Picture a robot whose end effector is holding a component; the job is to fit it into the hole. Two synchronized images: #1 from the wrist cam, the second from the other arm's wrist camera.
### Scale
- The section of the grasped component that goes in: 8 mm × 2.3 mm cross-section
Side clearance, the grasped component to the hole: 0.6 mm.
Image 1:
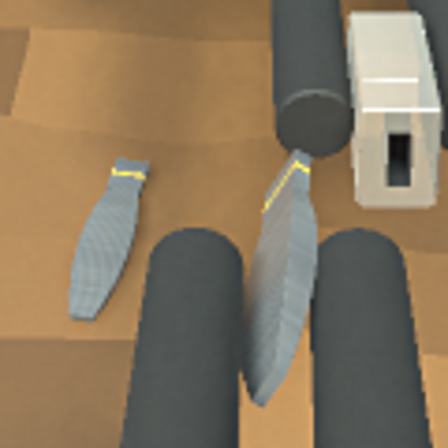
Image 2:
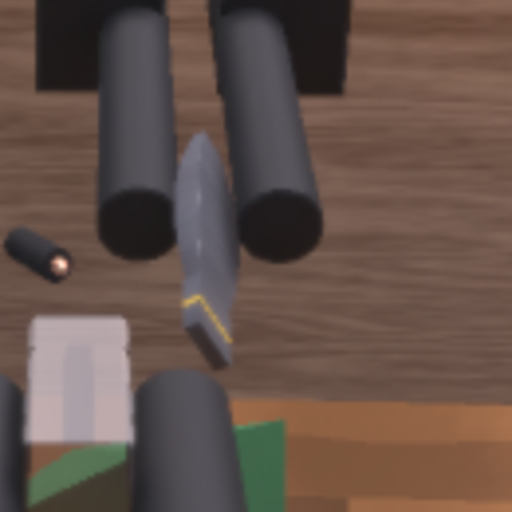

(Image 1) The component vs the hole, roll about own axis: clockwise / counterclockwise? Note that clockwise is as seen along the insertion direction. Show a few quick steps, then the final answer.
Across its tip, its midline runs from (281,169) to (295,178)
Matched to the hole, that would run from (280,173) to (297,174)
So it's rolled about 31° clockwise
Answer: clockwise

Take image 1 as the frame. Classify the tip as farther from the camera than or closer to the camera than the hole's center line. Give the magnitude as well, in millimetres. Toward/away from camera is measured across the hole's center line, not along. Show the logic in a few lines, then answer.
Image 1: tip at (288,174), hole at (399,160)
Image 2: tip at (207,347), hole at (78,379)
Let g be the gap along the axis, d the offset away from image 1's camera, and s the offset to the right in image 1
s ≈ -15.3 mm
In image 1 it looks -0.3 mm out along the axis: 0.63 g + 0.78 d + 0.05 s = -0.3
In image 2 it looks 3.7 mm out along the axis: 0.55 g - 0.83 d + 0.09 s = 3.7
Solving: g = 4.6 mm, d = -3.1 mm
Answer: closer, 3.1 mm

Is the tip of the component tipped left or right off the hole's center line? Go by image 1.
right

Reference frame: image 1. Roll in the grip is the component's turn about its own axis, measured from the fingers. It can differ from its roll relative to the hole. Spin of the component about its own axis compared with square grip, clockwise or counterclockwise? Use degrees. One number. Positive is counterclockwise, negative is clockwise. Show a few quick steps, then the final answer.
Across its tip, its midline runs from (281,169) to (295,178)
Square in the fingers, that would run from (280,173) to (297,174)
So it's rolled about 31° clockwise
Answer: -31

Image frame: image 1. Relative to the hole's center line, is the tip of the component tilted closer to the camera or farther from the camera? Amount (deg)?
farther, 10°

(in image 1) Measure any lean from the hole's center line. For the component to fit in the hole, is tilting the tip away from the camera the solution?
No
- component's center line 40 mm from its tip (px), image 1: (270,367)
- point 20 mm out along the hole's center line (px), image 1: (416,263)
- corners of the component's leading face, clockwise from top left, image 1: (296,147), (311,155), (280,200), (266,192)
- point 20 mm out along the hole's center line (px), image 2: (78,291)
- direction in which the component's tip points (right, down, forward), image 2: [-0.08, 0.42, -0.90]
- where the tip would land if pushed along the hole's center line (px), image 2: (210,368)
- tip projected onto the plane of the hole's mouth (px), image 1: (287,152)
